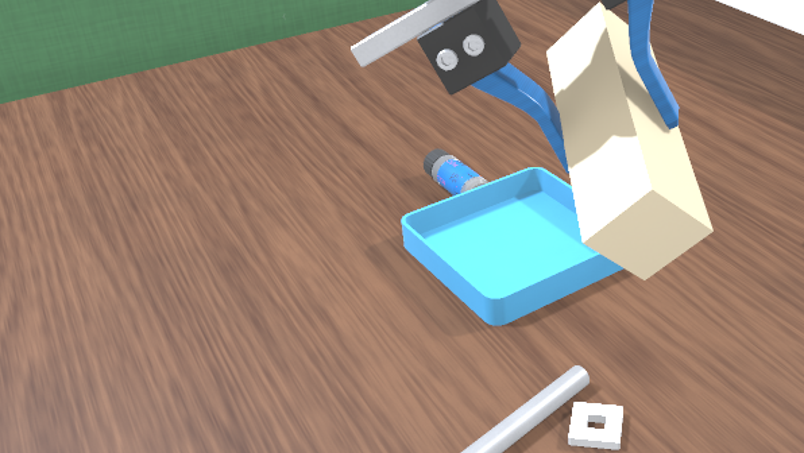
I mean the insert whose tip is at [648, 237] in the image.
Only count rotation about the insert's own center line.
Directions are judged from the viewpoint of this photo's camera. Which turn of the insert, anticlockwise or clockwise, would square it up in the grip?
Clockwise
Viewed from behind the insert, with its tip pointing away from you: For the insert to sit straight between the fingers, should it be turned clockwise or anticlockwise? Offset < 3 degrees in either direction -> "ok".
Anticlockwise
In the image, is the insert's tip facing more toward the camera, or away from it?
Toward
